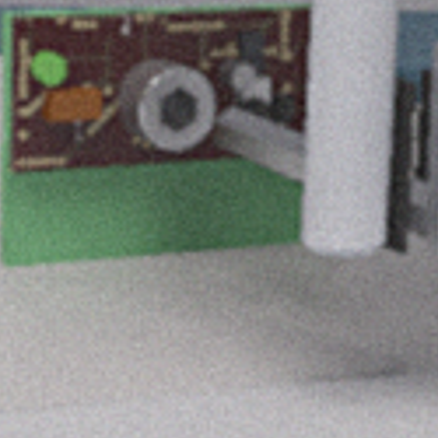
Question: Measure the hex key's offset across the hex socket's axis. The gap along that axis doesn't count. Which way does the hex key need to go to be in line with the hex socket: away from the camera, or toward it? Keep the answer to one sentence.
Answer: It needs to go toward the camera.
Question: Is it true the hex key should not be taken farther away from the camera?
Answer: Yes
